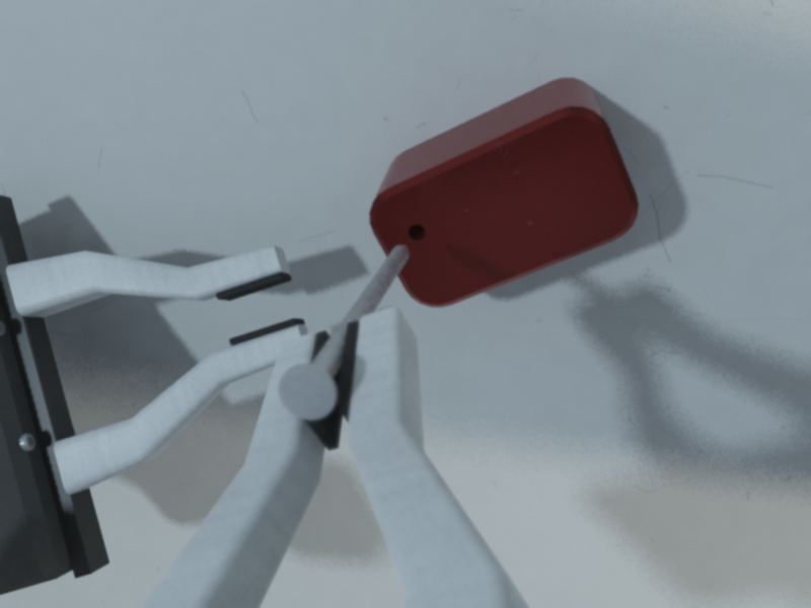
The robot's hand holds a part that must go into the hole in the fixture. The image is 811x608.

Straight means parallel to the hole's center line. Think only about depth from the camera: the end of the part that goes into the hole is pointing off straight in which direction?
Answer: Away from the camera
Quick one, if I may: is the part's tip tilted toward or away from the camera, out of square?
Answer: Away
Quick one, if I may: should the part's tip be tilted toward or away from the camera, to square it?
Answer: Toward
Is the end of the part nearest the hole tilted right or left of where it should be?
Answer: right
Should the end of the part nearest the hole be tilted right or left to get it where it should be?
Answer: left
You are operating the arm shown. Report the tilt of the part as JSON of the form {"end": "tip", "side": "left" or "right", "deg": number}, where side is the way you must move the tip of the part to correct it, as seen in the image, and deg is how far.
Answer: {"end": "tip", "side": "left", "deg": 5}
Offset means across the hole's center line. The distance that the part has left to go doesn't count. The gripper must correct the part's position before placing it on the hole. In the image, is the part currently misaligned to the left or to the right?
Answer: To the left
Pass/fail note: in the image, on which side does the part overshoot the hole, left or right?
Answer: Left
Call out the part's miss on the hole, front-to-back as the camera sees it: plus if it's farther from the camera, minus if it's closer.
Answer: -2 mm
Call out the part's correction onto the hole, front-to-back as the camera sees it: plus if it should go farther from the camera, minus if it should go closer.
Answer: +2 mm
